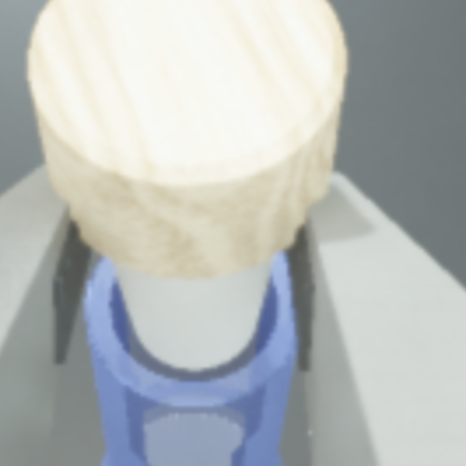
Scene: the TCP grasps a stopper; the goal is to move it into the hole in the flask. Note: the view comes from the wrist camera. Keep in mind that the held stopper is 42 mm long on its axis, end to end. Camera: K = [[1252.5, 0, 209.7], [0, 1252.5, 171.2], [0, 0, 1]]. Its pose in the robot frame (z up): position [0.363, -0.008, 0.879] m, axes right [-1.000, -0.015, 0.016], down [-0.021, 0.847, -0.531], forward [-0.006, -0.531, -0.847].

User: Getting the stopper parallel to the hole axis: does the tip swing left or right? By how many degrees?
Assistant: Left, 1 degree
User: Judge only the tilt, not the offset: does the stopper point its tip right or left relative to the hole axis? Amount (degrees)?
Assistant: Right, 1 degree
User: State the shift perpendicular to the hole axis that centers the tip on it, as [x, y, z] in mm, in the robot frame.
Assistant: [0.1, -1.2, 0.0]
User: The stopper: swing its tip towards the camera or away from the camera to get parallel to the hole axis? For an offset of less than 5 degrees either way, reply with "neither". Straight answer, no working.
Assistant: neither
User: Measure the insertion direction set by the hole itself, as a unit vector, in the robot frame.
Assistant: [0.00, 0.00, -1.00]
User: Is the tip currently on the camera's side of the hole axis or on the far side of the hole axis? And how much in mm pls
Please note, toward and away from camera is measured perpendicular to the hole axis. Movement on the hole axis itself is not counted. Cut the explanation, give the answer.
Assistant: Camera's side, 1.2 mm
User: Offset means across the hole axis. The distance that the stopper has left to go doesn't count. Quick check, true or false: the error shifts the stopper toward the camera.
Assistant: True
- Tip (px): (194, 312)
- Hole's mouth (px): (194, 303)
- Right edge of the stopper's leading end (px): (256, 312)
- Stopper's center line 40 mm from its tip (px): (187, 57)
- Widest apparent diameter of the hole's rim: 169 px
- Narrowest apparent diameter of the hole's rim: 152 px
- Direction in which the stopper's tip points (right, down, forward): [0.00, 0.56, 0.83]
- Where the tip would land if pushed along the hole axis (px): (194, 314)
